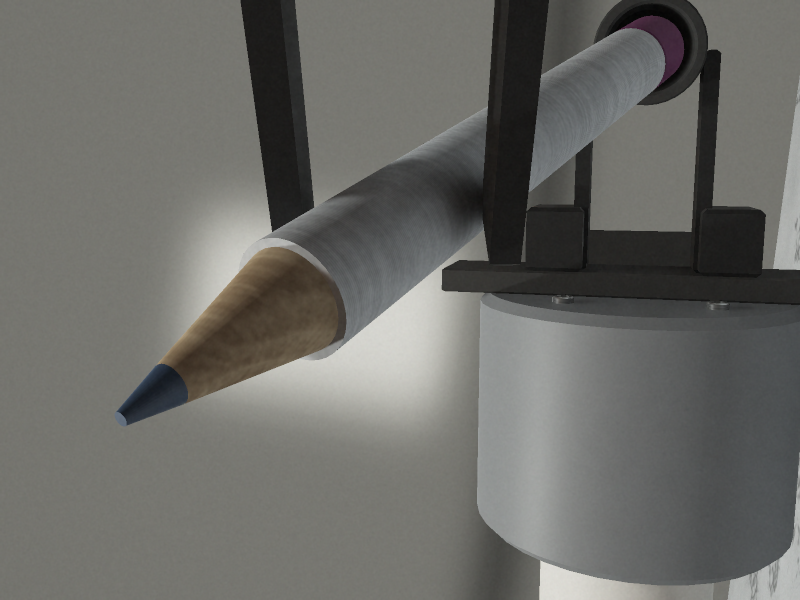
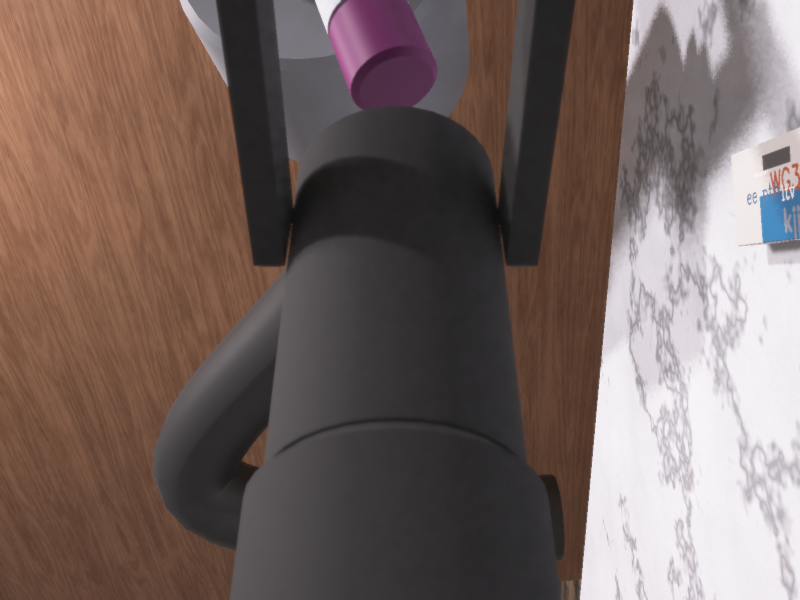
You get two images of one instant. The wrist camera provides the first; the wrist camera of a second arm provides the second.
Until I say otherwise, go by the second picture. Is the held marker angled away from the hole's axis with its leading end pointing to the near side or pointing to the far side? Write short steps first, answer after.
Leading end at (396, 86)
10 mm back along its center line: (377, 40)
If it were straight, that would be at (396, 48)
The difference has a component of 10.5 px to the near side
At about 5.78 px/mm, that's 10.5 / 5.78 = 1.8 mm
Its back end leans asin(1.8 / 10) = 10° that way, so its leading end points to the far side
So: far side
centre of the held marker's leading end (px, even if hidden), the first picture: (652, 48)
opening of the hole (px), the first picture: (649, 48)
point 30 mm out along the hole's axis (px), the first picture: (652, 49)
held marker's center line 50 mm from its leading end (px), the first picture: (558, 114)
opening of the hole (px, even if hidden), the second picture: (395, 185)
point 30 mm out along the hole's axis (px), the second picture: (395, 54)
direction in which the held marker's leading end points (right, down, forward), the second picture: [0.30, 0.83, -0.48]
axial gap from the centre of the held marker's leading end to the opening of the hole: 21.9 mm
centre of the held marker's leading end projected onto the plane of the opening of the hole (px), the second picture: (396, 185)
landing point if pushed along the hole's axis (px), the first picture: (650, 48)

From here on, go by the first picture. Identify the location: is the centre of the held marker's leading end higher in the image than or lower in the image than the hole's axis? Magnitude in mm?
higher, 0.1 mm

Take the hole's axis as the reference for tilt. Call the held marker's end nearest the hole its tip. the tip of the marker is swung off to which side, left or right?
right

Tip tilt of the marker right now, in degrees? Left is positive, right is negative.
-17°
